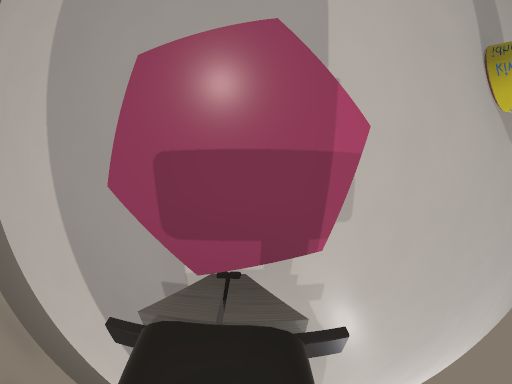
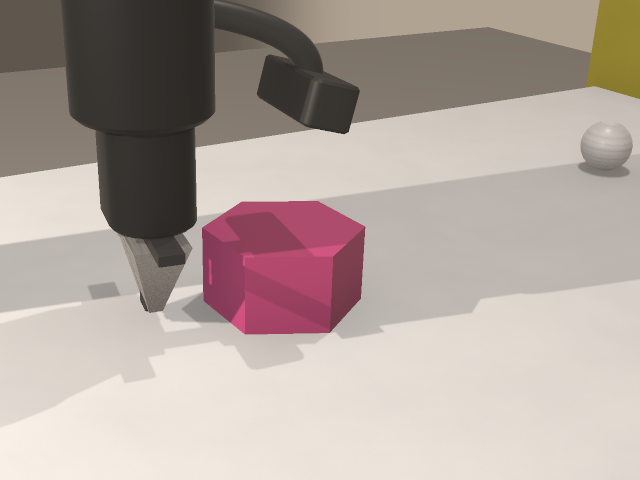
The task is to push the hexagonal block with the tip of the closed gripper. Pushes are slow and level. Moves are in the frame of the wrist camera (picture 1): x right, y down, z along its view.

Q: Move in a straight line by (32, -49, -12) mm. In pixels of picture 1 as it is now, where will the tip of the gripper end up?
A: (292, 191)

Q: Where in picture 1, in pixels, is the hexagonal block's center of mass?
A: (235, 147)

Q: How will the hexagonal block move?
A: It slides, and turns counterclockwise by about 15° (seen from above).
